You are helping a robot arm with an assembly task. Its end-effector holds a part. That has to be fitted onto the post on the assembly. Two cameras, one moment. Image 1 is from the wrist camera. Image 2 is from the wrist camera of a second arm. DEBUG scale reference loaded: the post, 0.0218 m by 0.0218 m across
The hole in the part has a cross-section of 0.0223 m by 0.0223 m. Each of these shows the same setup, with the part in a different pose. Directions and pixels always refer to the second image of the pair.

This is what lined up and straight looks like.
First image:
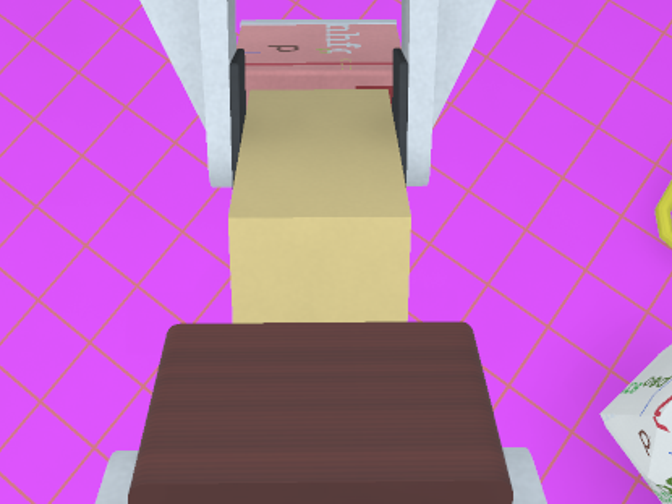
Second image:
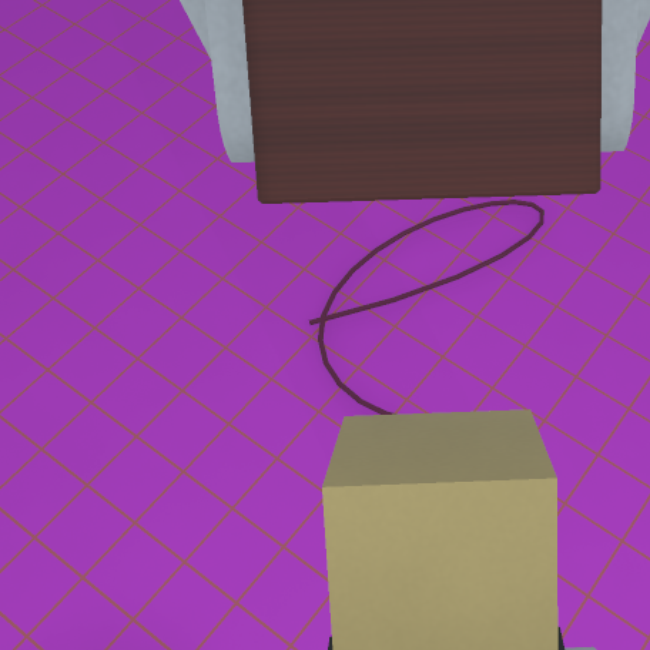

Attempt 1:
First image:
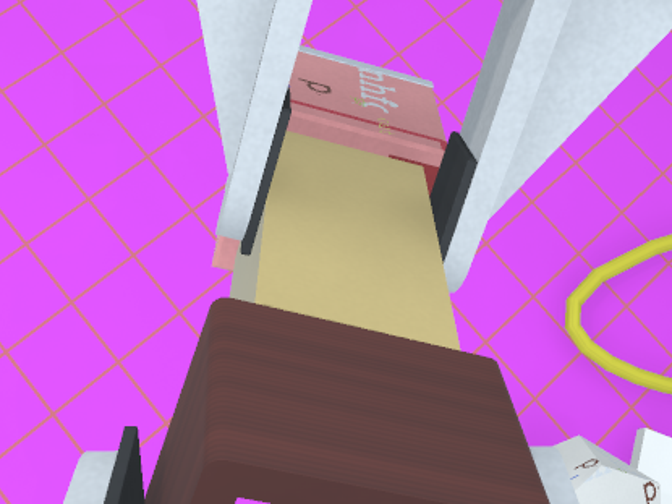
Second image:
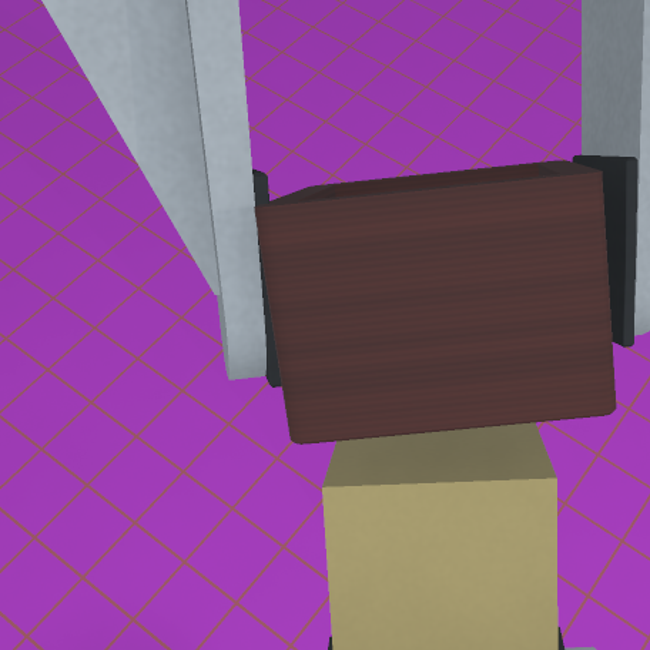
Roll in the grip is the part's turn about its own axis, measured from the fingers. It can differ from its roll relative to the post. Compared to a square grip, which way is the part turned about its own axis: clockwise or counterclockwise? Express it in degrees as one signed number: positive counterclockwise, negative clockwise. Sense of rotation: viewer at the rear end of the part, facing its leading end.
-19
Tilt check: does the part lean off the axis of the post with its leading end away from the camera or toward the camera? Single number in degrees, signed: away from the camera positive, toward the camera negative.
1
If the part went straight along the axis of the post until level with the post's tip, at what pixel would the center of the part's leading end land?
(456, 446)
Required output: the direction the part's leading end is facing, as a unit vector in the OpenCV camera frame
[0.10, 0.97, 0.24]
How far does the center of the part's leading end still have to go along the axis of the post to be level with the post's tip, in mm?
6.7 mm

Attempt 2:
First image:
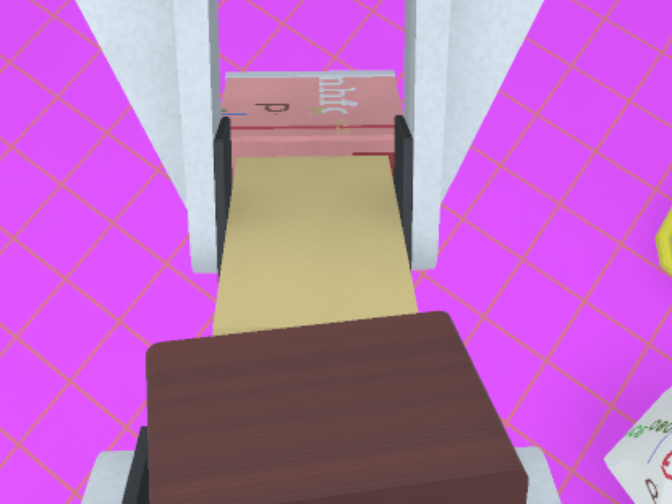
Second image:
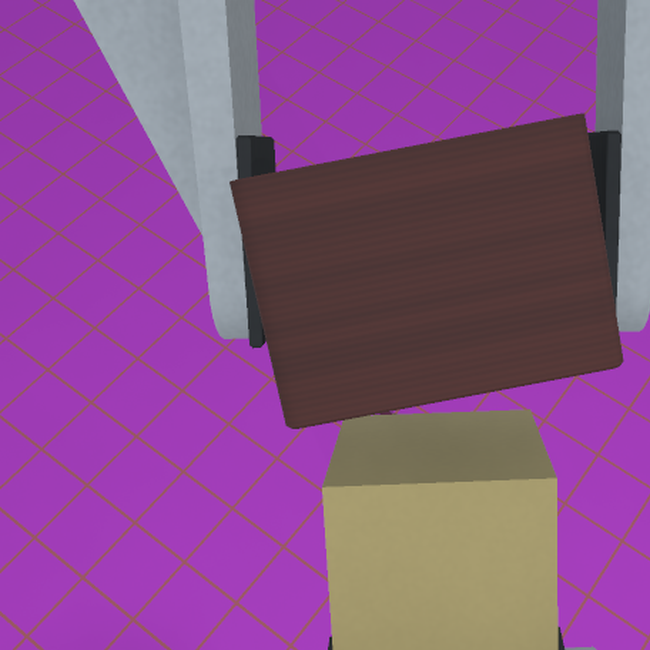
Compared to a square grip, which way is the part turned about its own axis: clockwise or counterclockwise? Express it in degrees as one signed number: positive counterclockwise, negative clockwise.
0
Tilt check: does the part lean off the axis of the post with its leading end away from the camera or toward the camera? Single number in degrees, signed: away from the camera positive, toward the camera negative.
-2
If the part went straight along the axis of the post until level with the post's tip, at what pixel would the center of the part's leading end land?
(454, 455)
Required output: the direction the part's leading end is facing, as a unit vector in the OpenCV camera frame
[0.19, 0.97, 0.18]
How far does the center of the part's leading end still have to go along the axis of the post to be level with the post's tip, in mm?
9.5 mm

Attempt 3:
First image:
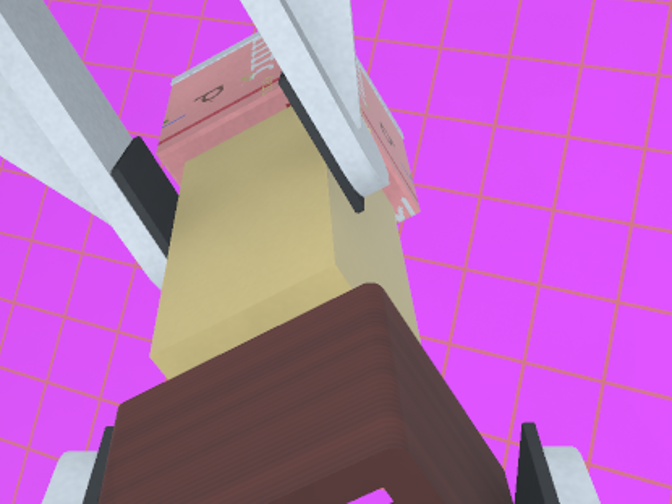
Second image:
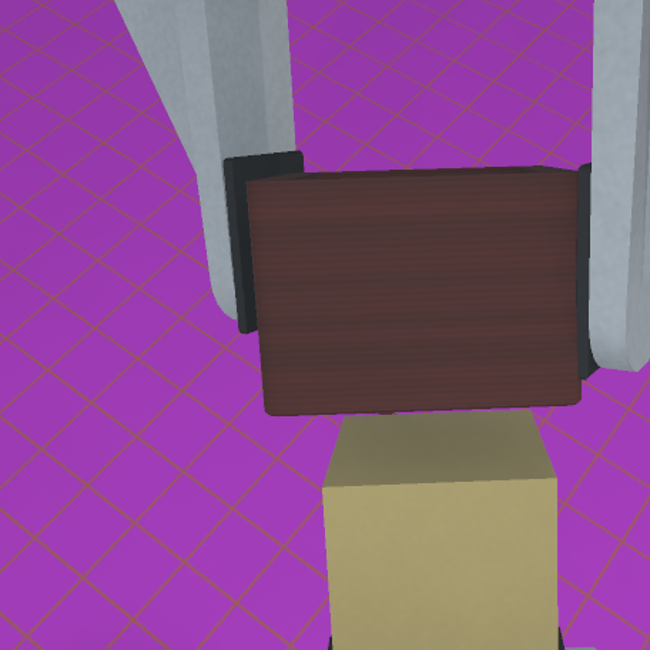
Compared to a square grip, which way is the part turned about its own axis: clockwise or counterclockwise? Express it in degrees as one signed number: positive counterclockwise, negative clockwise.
29
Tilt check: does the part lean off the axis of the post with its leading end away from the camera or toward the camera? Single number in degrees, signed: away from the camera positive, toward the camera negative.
0
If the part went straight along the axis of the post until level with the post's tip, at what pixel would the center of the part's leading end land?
(426, 438)
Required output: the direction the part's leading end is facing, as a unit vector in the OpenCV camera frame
[0.03, 0.98, 0.22]
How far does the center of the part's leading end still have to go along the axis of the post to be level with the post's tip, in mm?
7.3 mm
